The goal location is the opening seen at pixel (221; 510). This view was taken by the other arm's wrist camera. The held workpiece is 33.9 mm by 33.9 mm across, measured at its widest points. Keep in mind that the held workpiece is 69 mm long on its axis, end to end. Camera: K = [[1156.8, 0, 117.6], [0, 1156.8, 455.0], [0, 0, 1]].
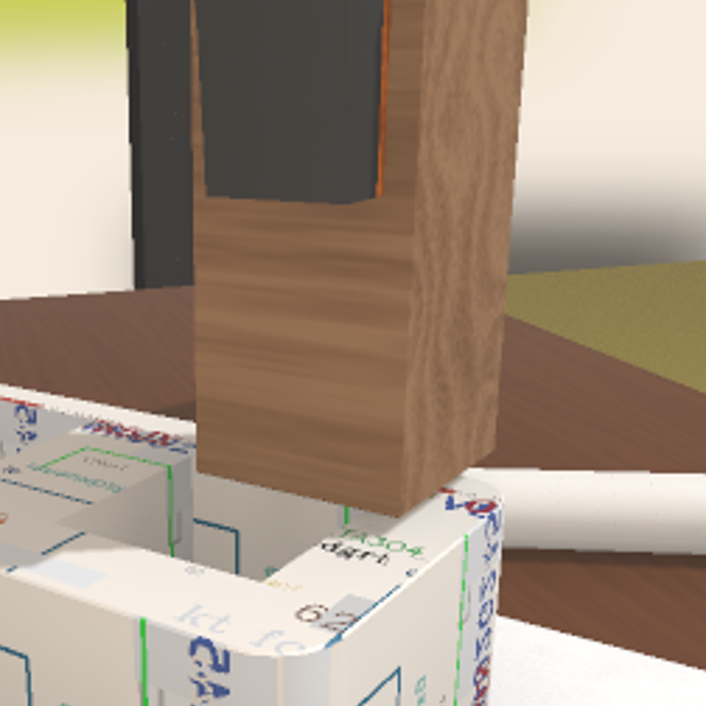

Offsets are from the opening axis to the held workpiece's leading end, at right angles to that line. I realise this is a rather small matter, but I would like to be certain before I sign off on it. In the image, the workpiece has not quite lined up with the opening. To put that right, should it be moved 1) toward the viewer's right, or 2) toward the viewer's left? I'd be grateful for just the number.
2
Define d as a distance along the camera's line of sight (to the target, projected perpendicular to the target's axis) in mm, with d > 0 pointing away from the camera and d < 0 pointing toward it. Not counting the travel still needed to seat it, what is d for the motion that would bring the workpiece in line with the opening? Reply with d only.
-15.3
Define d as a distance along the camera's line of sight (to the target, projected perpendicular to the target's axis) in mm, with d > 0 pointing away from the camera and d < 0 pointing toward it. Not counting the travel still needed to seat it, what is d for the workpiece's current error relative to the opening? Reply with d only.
15.3
